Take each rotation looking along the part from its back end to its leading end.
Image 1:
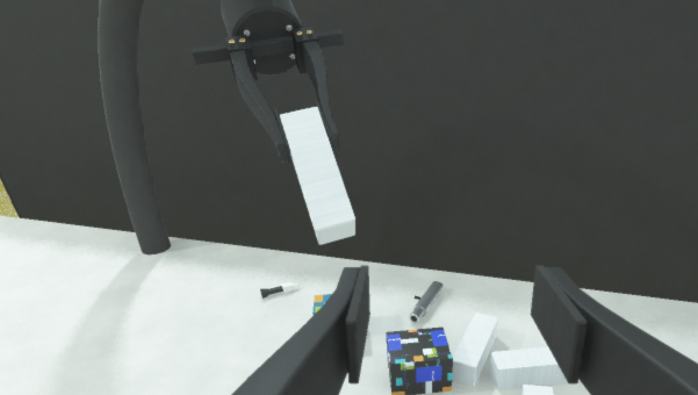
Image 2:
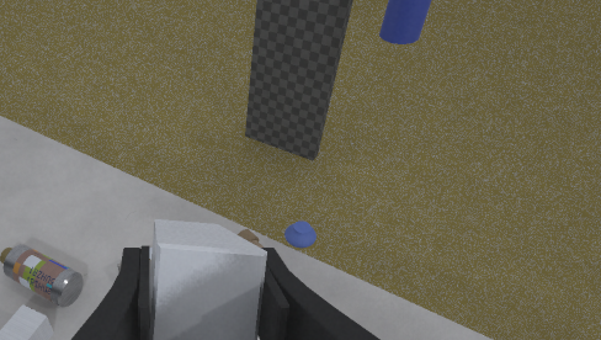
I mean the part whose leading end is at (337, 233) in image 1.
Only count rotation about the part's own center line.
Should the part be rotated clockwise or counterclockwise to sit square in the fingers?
Counterclockwise

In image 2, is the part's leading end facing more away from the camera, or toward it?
Away
